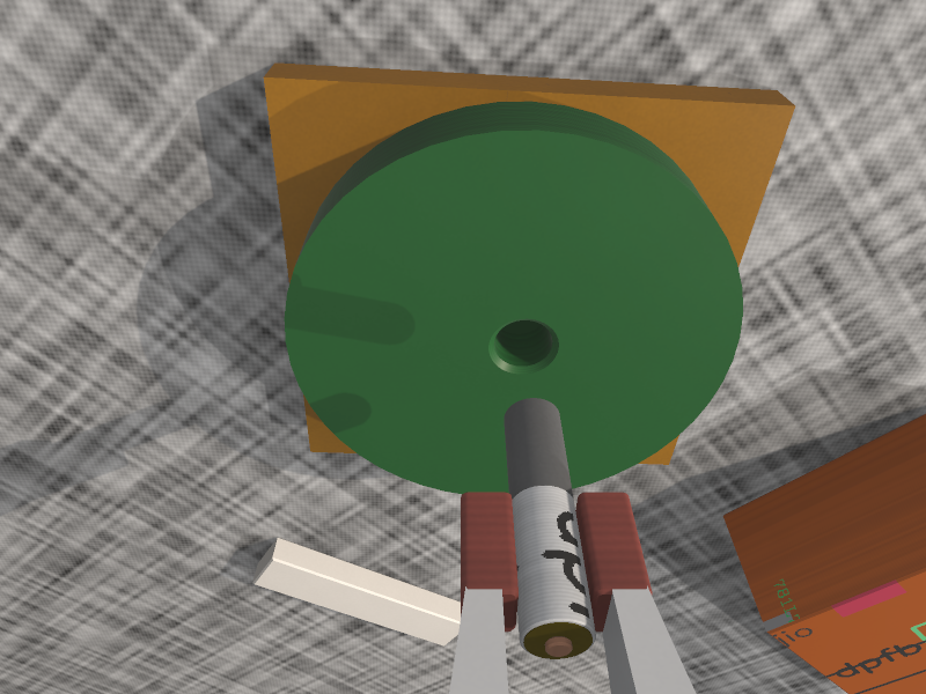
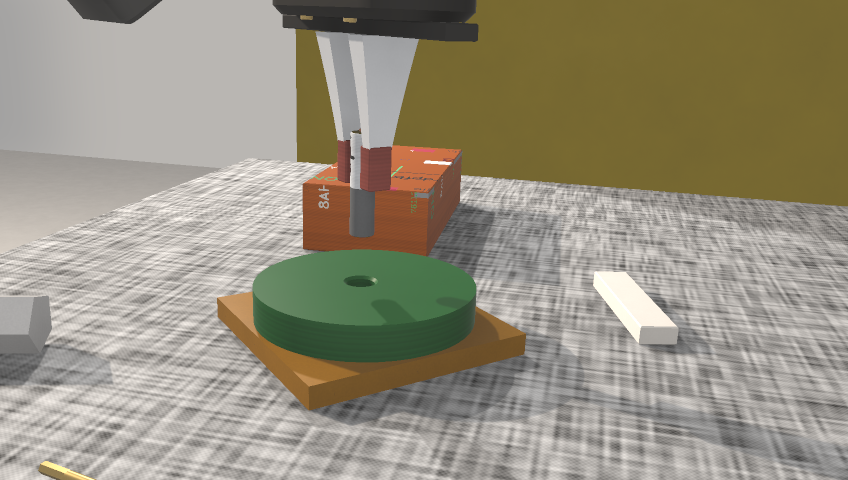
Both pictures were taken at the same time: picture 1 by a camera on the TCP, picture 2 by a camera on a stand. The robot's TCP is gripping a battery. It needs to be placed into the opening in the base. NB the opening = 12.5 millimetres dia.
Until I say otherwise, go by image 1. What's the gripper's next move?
It's lined up and straight, so guide it straight in.
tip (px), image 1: x=531, y=417
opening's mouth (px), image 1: x=523, y=347
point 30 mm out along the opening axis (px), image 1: x=535, y=451
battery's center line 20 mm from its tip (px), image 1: x=541, y=501
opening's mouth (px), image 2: x=360, y=281
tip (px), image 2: x=361, y=234
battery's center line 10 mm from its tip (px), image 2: x=362, y=211
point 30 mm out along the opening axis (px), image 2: x=361, y=214
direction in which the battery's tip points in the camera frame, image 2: [-0.04, 0.96, 0.27]
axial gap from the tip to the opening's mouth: 21 mm
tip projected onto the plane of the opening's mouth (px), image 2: x=361, y=280
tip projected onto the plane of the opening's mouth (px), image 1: x=523, y=348
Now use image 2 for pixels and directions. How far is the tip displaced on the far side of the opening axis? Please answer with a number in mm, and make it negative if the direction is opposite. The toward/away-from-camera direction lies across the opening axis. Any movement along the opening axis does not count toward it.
0
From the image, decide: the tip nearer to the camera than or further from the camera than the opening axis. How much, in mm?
0 mm
